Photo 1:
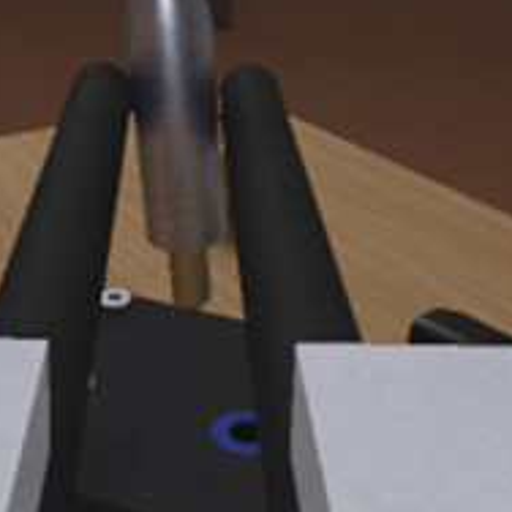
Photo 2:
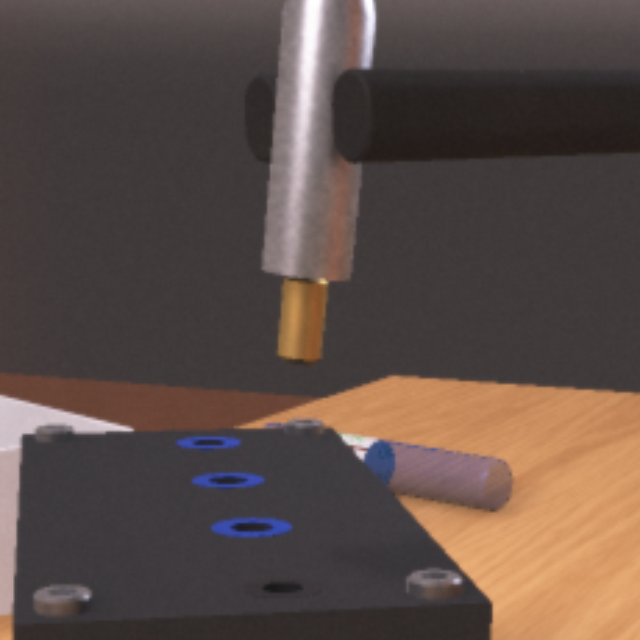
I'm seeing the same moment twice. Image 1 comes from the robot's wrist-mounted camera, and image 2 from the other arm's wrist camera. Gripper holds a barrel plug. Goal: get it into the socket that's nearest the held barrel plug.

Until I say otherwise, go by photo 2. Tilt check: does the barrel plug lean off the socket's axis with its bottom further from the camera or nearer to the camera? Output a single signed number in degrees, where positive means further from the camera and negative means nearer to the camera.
1

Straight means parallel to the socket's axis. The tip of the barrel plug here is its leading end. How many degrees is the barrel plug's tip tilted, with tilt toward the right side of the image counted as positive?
-6°

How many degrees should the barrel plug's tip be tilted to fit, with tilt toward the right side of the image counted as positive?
6°

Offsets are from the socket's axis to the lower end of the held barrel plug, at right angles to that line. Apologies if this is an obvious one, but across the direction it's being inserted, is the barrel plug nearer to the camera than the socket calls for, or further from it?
nearer

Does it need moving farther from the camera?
Yes.
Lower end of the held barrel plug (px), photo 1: (192, 302)
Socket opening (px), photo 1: (247, 432)
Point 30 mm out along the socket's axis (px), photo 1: (250, 244)
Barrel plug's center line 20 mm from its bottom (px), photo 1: (181, 172)
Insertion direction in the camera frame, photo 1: [0.01, 0.96, 0.28]
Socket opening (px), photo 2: (251, 527)
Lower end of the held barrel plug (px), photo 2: (298, 362)
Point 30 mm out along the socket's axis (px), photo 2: (246, 297)
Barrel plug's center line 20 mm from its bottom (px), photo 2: (313, 198)
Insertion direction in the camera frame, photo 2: [-0.01, 0.95, 0.32]
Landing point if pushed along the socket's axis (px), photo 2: (300, 536)
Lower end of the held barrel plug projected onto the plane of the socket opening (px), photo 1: (193, 442)

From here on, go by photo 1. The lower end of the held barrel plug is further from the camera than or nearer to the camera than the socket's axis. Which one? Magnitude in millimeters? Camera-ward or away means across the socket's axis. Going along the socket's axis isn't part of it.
2.7 mm nearer

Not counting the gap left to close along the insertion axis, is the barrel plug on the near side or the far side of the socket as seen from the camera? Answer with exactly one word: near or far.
near
